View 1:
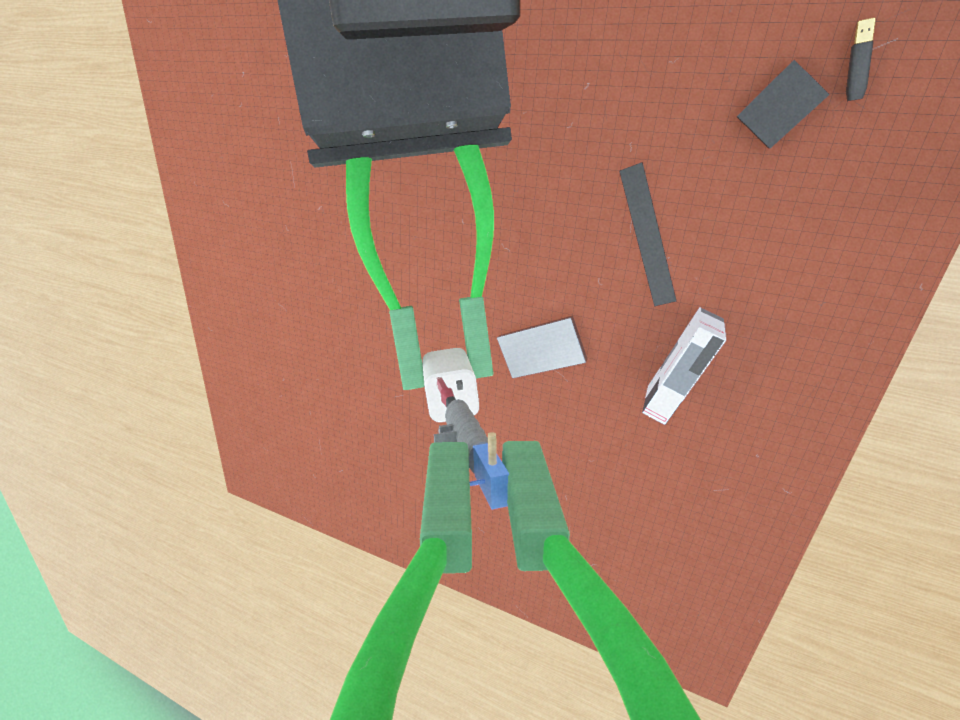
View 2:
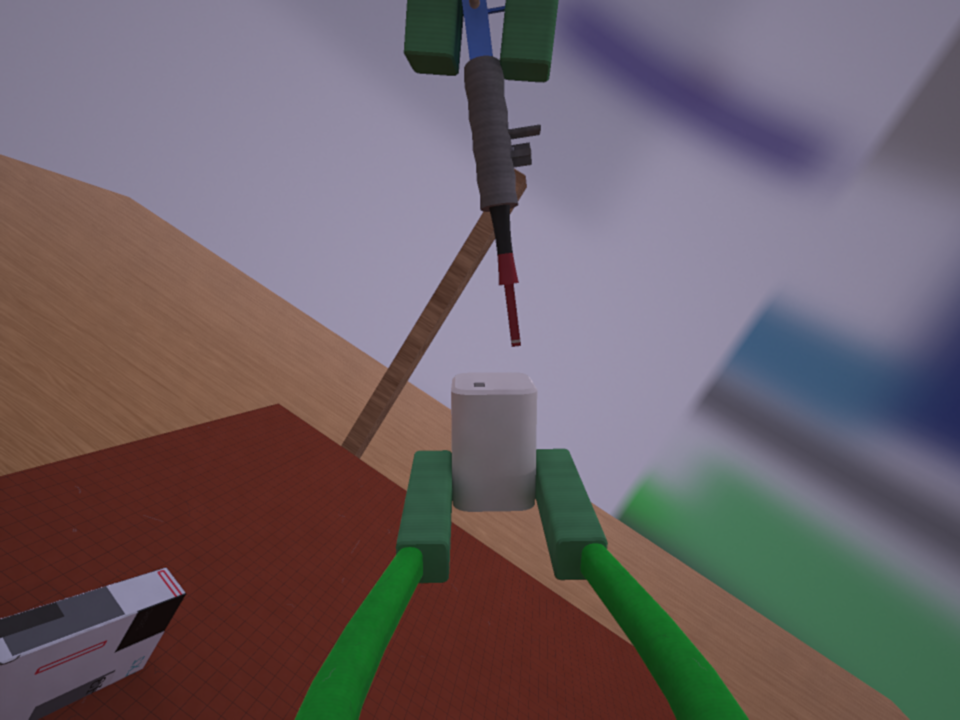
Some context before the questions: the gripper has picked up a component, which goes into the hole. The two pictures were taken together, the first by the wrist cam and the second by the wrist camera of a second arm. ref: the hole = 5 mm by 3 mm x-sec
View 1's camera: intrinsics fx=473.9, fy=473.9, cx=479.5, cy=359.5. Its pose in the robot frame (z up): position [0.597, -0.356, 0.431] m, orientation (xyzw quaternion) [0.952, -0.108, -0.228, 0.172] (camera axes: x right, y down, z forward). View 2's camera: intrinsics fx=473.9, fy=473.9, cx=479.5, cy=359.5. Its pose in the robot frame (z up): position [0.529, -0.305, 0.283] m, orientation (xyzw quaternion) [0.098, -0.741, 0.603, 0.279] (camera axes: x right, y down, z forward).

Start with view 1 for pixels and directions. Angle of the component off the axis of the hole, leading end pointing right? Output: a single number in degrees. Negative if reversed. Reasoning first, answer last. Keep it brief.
Leading end at [439, 381]
50 mm back along its center line: [470, 437]
If it were straight, that would be at [449, 440]
The difference has a component of 20.3 px right
At about 3.17 px/mm, that's 20.3 / 3.17 = 6.4 mm
Its rear end leans asin(6.4 / 50) = 7° that way, so its leading end points left
Answer: -7

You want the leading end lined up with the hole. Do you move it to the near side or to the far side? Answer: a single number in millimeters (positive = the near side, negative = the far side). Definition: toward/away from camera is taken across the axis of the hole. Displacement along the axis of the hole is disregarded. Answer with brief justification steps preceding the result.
View 1: leading end at [439, 381], hole at [459, 385]
View 2: leading end at [516, 345], hole at [479, 384]
Let g be the gap along the axis, d the offset away from view 1's camera, and s the offset to the right in view 1
s ≈ -8.2 mm
In view 1 it looks -3.7 mm out along the axis: 0.39 g + 0.92 d + 0.05 s = -3.7
In view 2 it looks 9.7 mm out along the axis: 0.97 g + 0.23 d - 0.02 s = 9.7
Solving: g = 11.9 mm, d = -8.6 mm
Answer: -8.6

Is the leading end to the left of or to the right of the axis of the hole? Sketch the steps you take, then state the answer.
Leading end at [439, 381], hole at [459, 385]
Gap along the axis ≈ 11.7 mm
Pushed straight in, it lands at [437, 371]
Its miss has a component of 18.7 px left
Scale that way ≈ 2.28 px/mm
Offset = 18.7 / 2.28 = 8.2 mm
Answer: left

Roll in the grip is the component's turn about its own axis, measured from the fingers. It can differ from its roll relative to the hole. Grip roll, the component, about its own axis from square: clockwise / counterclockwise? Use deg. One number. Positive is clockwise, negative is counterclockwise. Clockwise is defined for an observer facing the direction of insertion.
-2

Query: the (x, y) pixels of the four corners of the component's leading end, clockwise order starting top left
[436, 377], [441, 376], [442, 386], [436, 387]

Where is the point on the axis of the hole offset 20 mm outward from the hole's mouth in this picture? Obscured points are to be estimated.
[465, 403]

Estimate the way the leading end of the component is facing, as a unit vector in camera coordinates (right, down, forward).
[-0.28, -0.32, 0.91]

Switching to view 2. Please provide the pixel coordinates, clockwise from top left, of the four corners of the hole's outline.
[473, 382], [484, 382], [485, 386], [473, 387]

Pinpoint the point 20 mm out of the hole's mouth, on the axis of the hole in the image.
[479, 309]

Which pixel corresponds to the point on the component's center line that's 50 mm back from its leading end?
[490, 130]

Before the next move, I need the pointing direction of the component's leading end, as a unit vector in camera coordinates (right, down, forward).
[0.13, 0.98, 0.17]

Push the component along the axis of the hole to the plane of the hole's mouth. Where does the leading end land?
[515, 391]
